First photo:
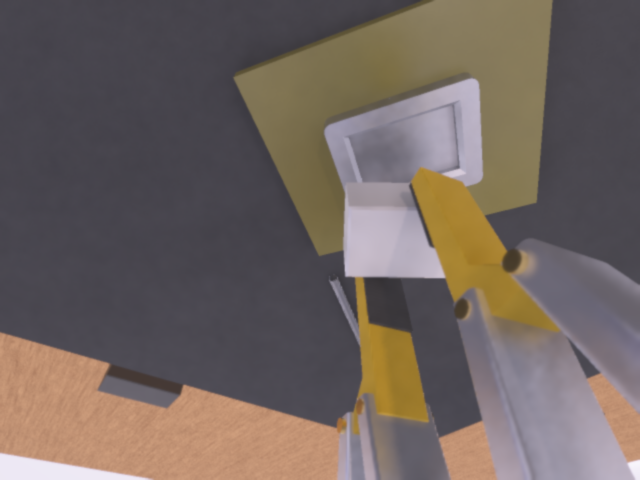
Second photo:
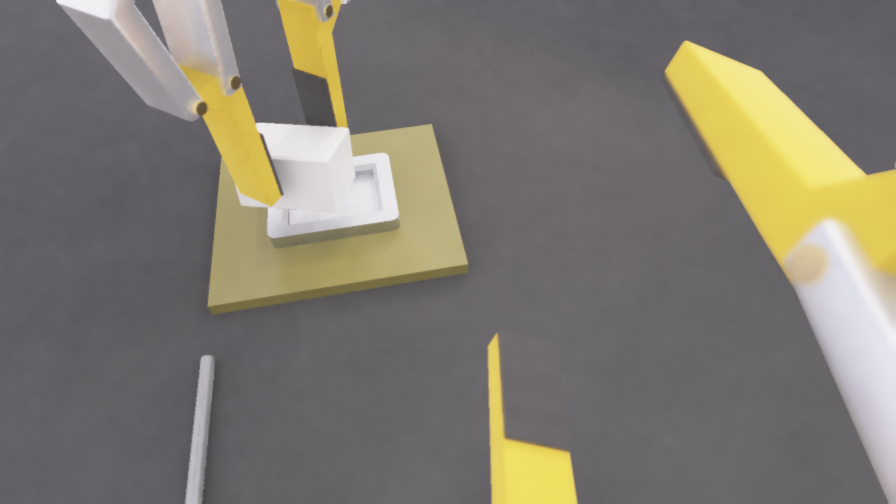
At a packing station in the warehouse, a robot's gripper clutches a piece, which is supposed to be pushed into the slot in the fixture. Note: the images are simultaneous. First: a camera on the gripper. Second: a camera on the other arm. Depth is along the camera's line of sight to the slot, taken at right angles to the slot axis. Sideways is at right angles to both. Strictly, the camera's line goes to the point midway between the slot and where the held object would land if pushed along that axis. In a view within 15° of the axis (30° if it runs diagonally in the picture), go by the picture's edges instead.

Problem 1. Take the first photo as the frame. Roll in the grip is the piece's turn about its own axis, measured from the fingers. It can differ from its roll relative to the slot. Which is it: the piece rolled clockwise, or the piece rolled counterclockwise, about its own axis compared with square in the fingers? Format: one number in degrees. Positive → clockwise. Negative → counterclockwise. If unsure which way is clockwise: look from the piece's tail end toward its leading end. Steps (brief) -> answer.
Across its leading end, its midline runs from [346, 214] to [441, 215]
Square in the fingers, that would run from [350, 198] to [435, 230]
So it's rolled about 21° counterclockwise
Answer: -21

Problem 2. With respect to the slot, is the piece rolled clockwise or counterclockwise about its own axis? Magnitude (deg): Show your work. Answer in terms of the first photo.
Across its leading end, its midline runs from [346, 214] to [441, 215]
Matched to the slot, that would run from [348, 228] to [441, 201]
So it's rolled about 19° clockwise
Answer: Clockwise, 19°

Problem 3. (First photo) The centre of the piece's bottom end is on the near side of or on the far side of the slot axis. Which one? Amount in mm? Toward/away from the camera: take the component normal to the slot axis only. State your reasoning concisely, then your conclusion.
The first photo: leading end at [394, 215], slot at [407, 156]
The second photo: leading end at [300, 192], slot at [331, 192]
Let g be the gap along the axis, d the offset away from the first photo's camera, and s the offset to the right in the first photo
s ≈ -12.0 mm
In the first photo it looks 20.5 mm out along the axis: 0.52 g + 0.85 d + 0.06 s = 20.5
In the second photo it looks 3.3 mm out along the axis: 0.73 g - 0.68 d - 0.04 s = 3.3
Solving: g = 17.3 mm, d = 14.4 mm
Answer: Far side, 14.4 mm

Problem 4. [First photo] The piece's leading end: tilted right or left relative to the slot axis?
Left

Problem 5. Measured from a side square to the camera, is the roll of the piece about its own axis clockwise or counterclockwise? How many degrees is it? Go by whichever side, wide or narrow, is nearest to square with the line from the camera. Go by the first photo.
Clockwise, 24°

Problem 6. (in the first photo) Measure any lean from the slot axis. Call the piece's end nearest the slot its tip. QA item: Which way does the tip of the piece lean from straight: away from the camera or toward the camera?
The tip leans 12° away from the camera.

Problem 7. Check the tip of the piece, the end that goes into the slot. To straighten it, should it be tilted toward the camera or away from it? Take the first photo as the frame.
Toward the camera

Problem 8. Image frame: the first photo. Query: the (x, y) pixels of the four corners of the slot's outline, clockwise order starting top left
[349, 140], [455, 106], [461, 171], [366, 197]

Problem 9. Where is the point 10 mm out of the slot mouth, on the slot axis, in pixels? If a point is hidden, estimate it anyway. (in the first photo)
[411, 168]

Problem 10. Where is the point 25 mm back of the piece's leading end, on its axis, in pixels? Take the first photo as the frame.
[405, 245]

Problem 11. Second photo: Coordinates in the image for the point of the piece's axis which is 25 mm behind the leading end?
[289, 140]

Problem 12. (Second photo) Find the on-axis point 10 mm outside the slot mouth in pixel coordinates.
[327, 177]

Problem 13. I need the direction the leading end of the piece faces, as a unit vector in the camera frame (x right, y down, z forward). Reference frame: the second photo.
[0.01, 0.79, 0.62]

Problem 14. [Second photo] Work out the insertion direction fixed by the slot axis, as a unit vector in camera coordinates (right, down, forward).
[0.02, 0.64, 0.77]

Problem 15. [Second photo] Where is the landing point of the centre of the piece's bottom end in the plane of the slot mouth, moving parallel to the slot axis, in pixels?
[308, 219]

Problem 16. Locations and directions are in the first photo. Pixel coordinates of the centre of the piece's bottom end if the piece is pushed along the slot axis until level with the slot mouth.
[388, 191]

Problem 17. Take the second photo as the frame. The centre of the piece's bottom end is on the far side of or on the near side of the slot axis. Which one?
Near side
